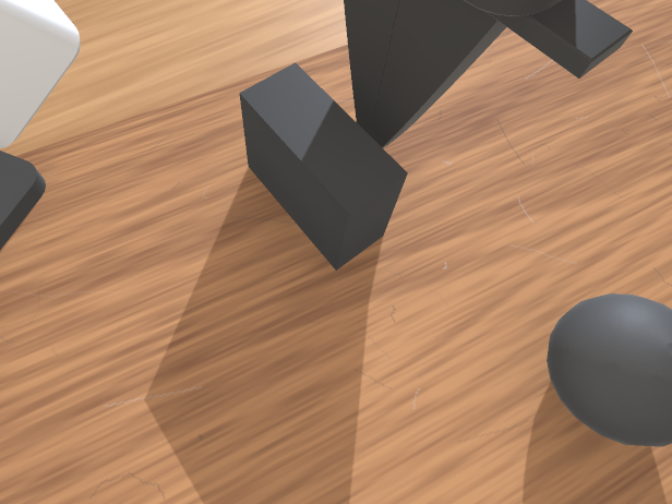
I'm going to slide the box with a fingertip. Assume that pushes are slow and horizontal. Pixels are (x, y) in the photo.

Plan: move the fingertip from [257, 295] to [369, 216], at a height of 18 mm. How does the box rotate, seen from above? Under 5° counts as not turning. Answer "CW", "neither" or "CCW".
CCW
